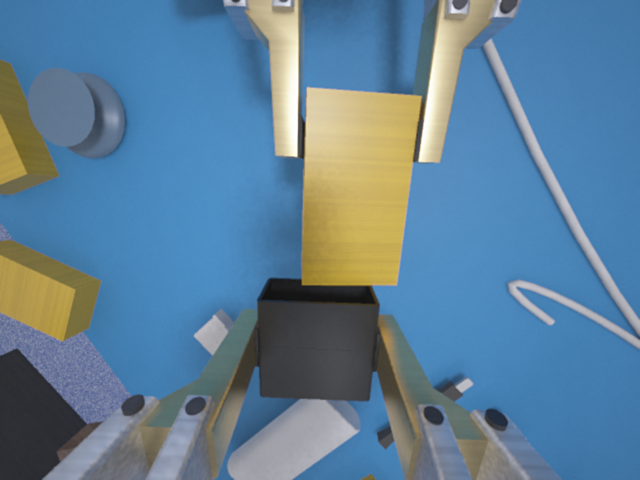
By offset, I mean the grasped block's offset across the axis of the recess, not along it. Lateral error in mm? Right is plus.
11.2 mm
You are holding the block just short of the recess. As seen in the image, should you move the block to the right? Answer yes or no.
No
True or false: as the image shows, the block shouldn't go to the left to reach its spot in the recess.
False
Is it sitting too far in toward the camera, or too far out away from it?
Too far out away from it
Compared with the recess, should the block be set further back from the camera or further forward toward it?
Further forward
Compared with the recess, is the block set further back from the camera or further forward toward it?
Further back
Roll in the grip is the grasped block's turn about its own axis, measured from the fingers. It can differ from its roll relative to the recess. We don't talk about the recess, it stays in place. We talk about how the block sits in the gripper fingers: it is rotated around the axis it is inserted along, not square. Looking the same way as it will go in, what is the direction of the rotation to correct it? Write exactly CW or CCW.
CW
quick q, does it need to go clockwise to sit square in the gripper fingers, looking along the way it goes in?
yes
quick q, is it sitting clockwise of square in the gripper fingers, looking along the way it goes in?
no
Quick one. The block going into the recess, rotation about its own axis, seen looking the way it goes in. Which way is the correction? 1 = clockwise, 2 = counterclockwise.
1
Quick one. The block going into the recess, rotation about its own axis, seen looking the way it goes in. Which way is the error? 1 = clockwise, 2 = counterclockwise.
2
